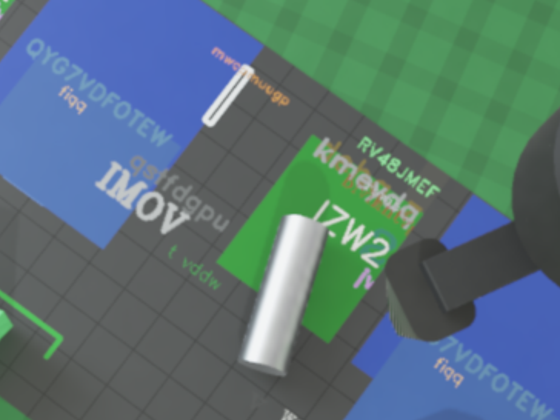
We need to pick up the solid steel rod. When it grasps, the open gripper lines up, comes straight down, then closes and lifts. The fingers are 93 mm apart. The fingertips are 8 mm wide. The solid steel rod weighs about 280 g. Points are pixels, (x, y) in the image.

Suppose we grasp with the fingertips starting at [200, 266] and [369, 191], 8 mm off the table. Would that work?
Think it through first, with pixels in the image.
Way in: clear.
The fingers overlap it by 17 mm from their tips.
They meet a corner or a slope.
That's too steep for friction to hold.
Answer: No
